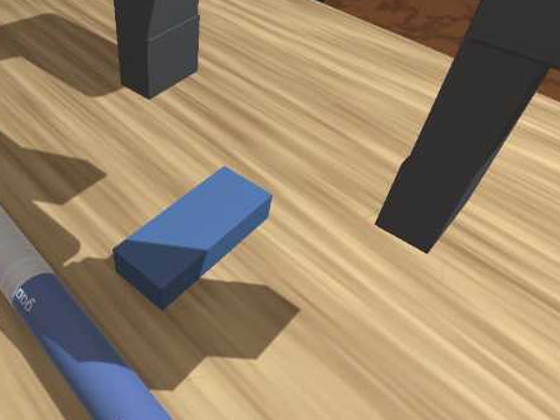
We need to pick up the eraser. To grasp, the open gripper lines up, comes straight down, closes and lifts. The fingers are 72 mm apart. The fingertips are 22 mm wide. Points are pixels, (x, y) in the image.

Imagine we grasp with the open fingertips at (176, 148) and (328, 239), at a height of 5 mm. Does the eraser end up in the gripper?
Yes
